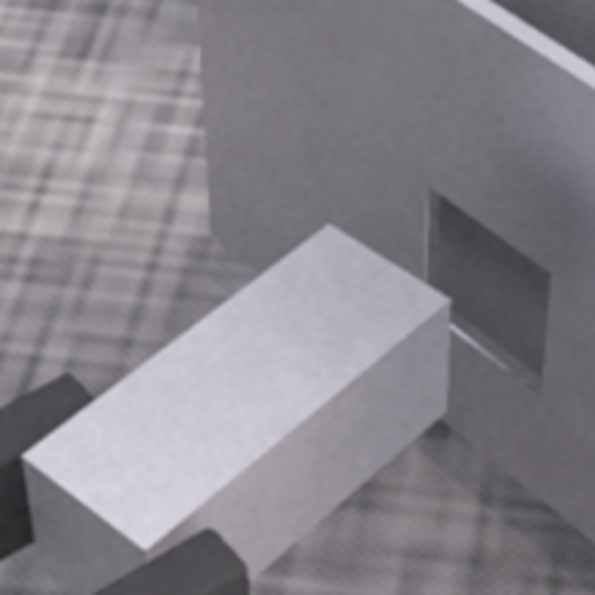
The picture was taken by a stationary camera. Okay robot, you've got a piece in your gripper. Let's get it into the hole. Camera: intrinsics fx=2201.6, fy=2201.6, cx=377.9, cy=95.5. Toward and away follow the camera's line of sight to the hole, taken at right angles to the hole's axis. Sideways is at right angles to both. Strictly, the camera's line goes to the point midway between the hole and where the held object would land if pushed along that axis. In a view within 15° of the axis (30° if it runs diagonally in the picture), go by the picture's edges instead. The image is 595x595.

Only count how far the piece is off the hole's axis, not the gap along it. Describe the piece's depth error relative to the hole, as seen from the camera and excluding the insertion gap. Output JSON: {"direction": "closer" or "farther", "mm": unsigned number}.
{"direction": "closer", "mm": 2.5}
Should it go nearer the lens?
No
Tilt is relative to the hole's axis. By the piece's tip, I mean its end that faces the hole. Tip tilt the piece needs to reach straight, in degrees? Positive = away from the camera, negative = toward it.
-3°
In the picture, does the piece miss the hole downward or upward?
It misses upward in the picture.
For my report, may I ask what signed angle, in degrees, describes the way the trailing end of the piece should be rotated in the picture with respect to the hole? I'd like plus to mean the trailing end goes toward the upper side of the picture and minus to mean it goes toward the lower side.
+5°
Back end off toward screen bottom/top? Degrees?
Toward screen bottom, 5°
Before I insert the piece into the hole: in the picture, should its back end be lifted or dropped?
Lifted
